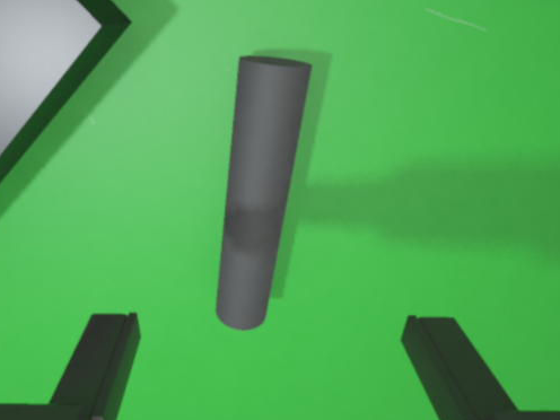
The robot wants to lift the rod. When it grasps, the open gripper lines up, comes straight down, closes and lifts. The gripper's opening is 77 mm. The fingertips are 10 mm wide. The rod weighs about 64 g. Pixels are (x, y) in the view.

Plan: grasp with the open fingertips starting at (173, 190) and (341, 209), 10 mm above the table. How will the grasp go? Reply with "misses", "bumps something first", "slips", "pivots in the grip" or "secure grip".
secure grip
